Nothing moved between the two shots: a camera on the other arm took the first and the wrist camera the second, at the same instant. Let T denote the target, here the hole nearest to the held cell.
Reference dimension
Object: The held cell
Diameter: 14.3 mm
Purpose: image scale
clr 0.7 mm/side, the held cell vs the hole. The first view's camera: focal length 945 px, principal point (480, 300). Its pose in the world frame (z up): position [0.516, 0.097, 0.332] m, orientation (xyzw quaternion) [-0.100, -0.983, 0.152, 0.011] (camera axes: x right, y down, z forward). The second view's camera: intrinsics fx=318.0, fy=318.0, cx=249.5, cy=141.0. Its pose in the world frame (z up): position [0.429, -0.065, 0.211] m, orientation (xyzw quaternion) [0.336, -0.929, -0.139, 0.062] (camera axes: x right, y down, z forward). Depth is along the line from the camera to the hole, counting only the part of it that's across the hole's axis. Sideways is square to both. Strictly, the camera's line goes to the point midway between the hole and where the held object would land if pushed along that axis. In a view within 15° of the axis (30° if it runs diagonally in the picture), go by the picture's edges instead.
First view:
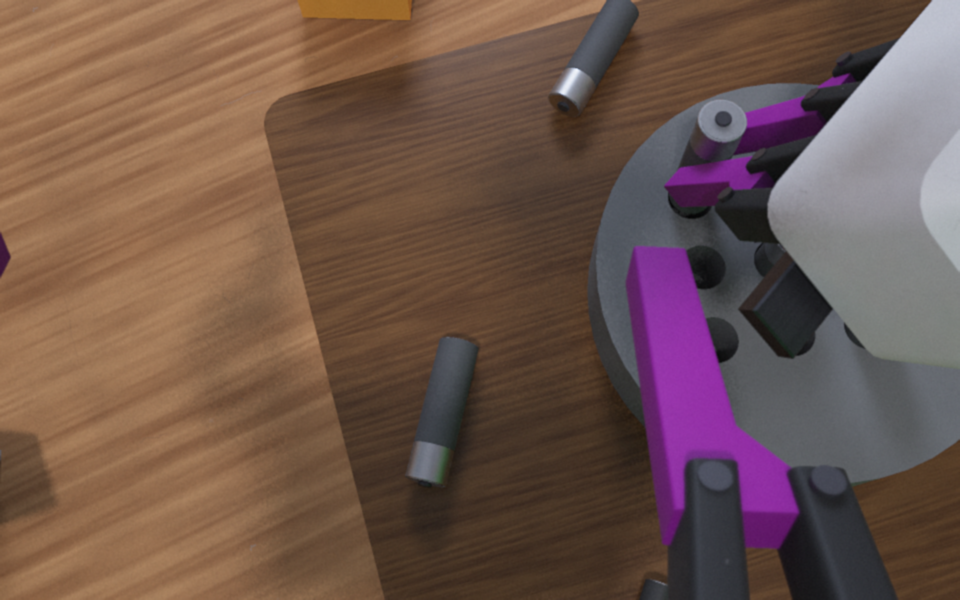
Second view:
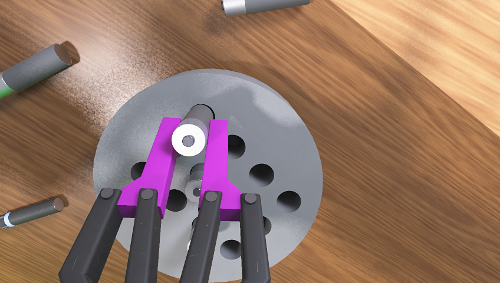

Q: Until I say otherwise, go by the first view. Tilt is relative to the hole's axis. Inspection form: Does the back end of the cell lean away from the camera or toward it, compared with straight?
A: The back end leans 2° away from the camera.

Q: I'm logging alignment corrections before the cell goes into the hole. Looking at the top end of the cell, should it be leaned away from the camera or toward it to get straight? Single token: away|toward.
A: toward

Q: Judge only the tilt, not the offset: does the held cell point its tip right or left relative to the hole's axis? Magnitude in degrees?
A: 1 degree right

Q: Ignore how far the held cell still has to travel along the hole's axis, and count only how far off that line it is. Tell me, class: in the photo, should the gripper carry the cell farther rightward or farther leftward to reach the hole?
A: It should carry it farther rightward.

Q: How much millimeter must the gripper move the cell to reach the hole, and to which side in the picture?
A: 0.7 mm to the right
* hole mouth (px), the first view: (690, 198)
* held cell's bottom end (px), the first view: (689, 195)
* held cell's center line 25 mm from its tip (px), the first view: (705, 160)
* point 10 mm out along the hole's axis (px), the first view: (696, 186)
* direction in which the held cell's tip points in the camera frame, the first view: [0.02, 0.34, 0.94]
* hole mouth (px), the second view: (201, 117)
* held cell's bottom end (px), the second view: (200, 117)
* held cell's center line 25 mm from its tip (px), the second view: (195, 127)
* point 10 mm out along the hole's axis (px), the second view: (199, 121)
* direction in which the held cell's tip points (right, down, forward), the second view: [-0.05, -0.27, 0.96]
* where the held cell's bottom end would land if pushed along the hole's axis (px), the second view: (201, 116)
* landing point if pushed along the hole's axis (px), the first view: (688, 197)
